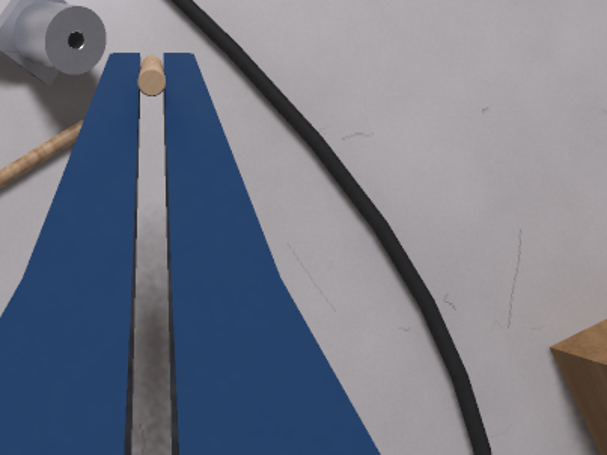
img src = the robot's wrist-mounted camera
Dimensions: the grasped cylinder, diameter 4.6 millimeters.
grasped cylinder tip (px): (151, 64)
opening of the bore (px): (76, 40)
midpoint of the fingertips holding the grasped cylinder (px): (151, 65)
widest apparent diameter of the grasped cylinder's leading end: 20 px
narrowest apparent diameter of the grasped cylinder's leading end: 20 px
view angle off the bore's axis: 29 degrees
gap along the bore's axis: 36.1 mm
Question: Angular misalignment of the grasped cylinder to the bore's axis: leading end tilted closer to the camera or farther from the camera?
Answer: farther
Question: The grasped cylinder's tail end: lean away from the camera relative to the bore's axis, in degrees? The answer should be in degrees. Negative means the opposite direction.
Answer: -35
